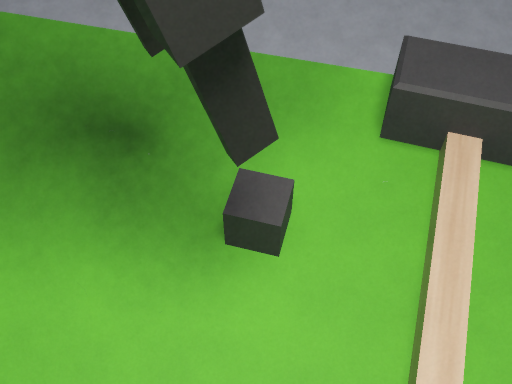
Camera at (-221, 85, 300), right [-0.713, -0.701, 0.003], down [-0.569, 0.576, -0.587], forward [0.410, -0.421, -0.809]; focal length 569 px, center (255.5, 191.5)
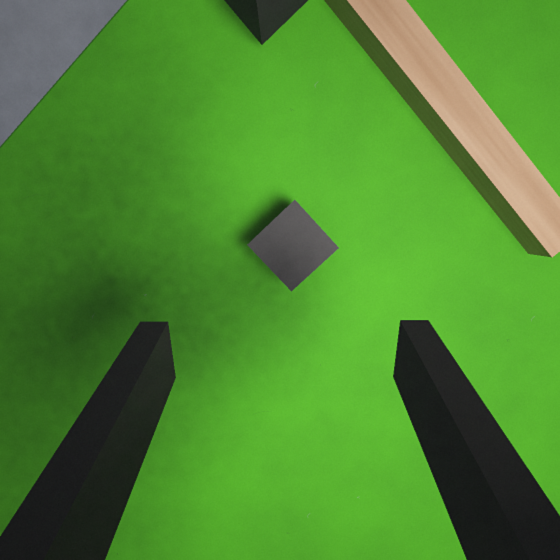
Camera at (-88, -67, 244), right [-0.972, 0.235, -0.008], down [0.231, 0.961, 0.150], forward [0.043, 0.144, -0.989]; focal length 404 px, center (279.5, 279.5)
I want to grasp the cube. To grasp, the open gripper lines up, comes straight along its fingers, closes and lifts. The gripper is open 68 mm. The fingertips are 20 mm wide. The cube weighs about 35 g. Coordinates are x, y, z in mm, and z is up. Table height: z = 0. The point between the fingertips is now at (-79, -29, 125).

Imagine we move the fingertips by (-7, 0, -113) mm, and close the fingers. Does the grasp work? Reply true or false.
false

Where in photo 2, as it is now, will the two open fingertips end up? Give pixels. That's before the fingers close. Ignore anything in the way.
(236, 283) and (353, 283)

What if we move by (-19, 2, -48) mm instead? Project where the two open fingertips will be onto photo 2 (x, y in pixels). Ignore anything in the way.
(248, 307) and (410, 306)

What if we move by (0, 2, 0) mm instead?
(175, 355) and (396, 354)
